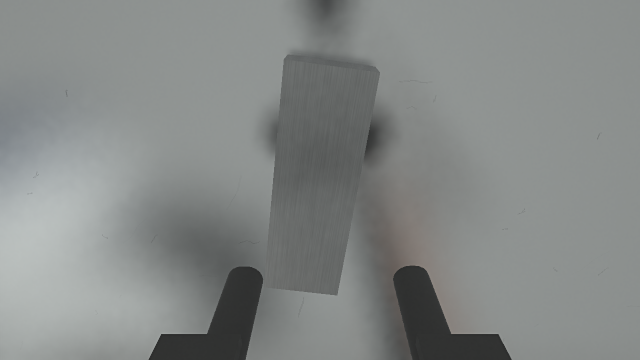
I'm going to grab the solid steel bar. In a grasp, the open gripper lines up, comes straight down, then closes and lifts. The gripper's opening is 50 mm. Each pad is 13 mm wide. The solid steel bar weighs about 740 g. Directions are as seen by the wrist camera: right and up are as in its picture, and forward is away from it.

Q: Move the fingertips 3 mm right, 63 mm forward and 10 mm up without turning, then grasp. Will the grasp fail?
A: Yes.

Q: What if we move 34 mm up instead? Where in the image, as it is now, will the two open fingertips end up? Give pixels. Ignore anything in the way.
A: (263, 191) and (392, 190)
